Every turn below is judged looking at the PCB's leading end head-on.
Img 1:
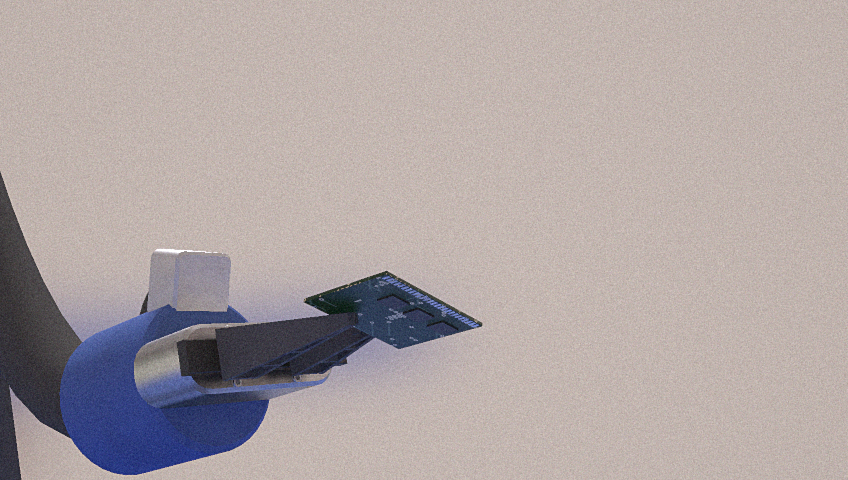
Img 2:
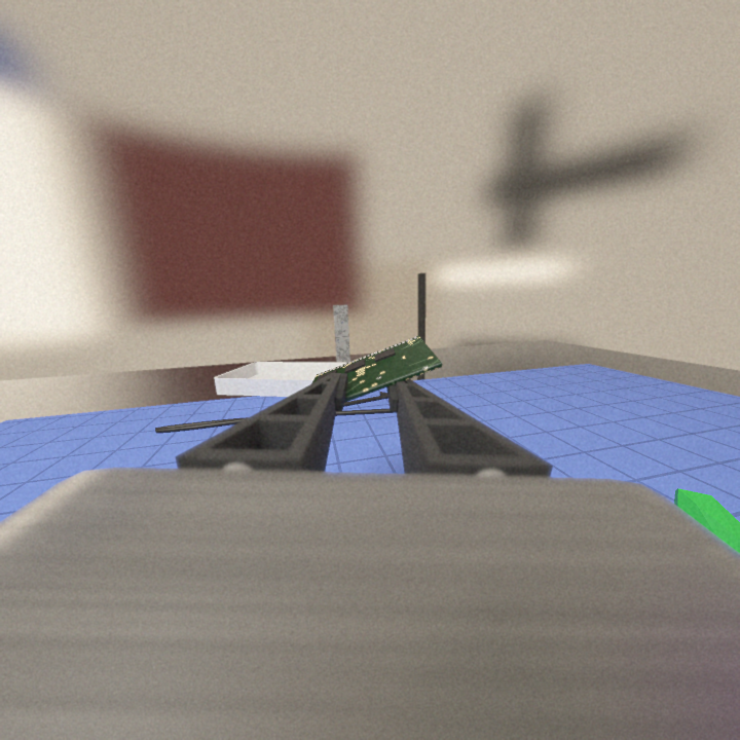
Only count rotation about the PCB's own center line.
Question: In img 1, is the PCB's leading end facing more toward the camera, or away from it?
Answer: toward
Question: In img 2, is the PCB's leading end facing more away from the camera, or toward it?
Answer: away
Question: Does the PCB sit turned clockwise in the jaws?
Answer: yes
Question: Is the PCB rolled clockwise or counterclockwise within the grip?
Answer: clockwise
